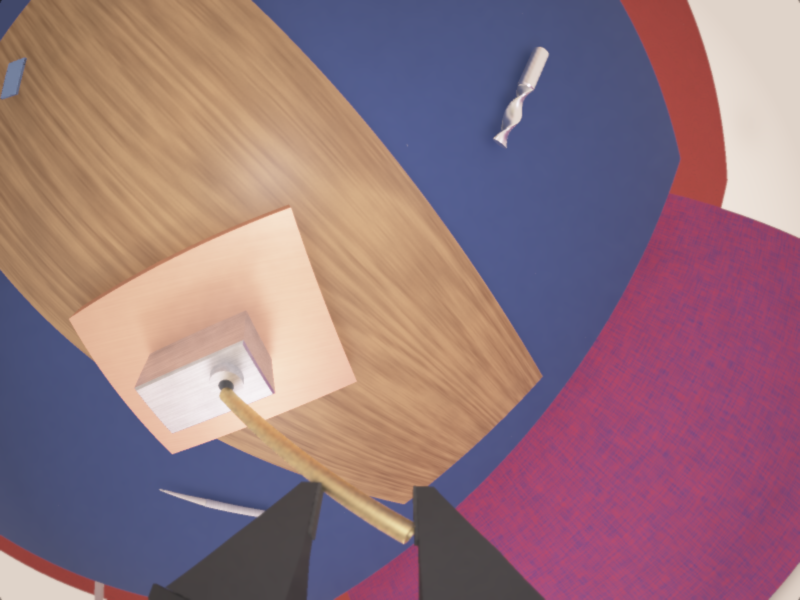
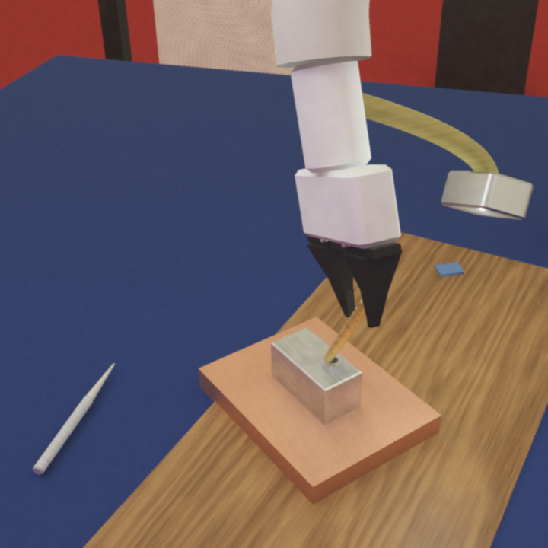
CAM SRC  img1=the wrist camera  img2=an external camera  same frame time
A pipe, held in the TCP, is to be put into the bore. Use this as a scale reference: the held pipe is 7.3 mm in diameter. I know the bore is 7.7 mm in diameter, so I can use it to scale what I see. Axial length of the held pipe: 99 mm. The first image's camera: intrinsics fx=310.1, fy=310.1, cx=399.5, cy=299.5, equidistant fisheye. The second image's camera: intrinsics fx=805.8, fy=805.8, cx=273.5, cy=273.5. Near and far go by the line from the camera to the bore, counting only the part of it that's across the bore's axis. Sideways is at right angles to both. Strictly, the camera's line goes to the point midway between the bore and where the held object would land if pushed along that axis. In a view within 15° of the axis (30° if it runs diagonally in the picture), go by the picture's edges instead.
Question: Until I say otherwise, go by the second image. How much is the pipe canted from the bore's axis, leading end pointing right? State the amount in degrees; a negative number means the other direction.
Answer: -13
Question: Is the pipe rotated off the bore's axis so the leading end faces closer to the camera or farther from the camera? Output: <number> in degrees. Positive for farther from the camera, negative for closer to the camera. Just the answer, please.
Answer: 29
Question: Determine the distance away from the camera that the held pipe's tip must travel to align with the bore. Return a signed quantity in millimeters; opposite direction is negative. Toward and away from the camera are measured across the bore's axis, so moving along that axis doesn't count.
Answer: 0.5
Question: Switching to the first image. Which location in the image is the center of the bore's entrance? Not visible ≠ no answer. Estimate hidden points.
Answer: (226, 386)
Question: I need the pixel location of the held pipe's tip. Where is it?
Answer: (225, 394)
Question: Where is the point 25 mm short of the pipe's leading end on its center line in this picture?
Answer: (254, 421)
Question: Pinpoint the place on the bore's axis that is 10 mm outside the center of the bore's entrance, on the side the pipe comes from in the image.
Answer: (225, 400)
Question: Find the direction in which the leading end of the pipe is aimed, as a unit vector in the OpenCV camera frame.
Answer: [-0.83, -0.23, 0.52]
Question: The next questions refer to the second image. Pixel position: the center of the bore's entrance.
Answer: (333, 359)
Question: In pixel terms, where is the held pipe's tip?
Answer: (328, 357)
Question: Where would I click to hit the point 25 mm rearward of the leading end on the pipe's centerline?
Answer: (337, 345)
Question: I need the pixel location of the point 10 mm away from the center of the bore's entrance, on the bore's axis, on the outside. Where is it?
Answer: (333, 348)
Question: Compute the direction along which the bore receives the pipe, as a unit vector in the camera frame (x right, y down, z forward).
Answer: [0.02, 0.84, 0.55]
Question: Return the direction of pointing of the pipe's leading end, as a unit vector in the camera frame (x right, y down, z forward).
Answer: [-0.18, 0.44, 0.88]
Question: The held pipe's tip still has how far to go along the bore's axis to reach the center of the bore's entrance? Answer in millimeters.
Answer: 2.1 mm
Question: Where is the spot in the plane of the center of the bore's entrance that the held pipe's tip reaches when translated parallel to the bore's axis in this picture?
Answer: (328, 359)
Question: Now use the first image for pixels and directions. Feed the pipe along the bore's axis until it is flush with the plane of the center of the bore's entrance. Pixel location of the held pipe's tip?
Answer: (226, 391)
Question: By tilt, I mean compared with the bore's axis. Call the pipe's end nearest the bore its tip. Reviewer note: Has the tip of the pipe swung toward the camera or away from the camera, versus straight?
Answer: The tip has swung 13° away from the camera.
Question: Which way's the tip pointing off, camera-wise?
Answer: Away from the camera.
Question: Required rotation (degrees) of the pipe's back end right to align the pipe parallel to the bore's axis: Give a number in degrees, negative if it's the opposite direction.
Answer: -29
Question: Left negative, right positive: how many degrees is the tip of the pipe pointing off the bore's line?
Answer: -29°
